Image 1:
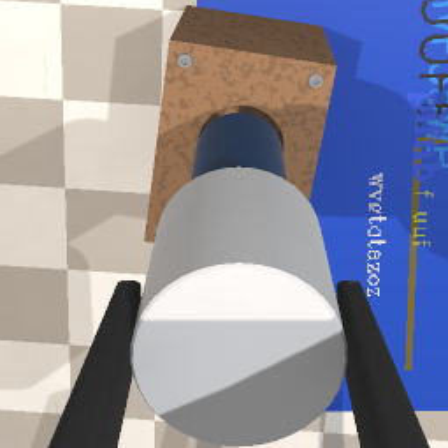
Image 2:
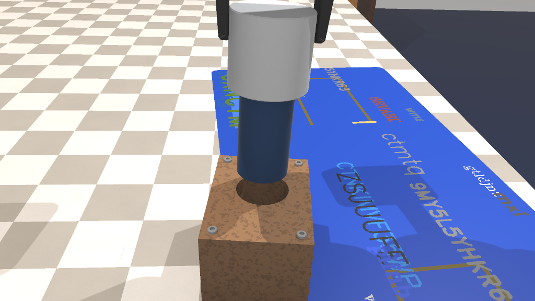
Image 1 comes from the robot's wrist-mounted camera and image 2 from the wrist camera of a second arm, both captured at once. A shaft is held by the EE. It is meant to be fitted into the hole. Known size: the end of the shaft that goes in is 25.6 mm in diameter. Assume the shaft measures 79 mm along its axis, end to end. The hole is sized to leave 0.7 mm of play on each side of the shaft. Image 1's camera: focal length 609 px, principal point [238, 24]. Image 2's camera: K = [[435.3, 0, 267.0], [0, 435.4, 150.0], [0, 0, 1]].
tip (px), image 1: [238, 153]
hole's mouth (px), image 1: [240, 145]
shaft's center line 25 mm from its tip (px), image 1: [238, 196]
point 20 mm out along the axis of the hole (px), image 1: [238, 177]
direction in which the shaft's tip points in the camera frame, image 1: [0.00, -0.24, 0.97]
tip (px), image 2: [262, 169]
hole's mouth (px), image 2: [262, 188]
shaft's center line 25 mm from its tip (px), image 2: [265, 124]
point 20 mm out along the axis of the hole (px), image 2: [263, 155]
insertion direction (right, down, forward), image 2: [-0.03, 0.86, 0.51]
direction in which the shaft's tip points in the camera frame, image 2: [-0.06, 0.87, 0.49]
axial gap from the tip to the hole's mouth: 10 mm
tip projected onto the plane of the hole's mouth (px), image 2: [261, 185]
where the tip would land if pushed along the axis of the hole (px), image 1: [240, 138]
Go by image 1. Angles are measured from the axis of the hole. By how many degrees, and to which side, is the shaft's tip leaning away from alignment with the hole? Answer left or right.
2 degrees, left
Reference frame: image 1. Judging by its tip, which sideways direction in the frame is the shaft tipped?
Left
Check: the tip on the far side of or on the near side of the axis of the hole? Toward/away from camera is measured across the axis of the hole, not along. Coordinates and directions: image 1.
near side
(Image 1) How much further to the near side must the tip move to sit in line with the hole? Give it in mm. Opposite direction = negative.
-3
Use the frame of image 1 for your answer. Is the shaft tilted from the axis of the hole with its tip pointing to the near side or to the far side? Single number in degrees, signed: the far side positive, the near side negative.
1
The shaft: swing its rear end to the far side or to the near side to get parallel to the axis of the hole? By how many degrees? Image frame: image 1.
1 deg to the far side
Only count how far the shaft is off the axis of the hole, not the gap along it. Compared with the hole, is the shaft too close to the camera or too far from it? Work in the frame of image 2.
Too far
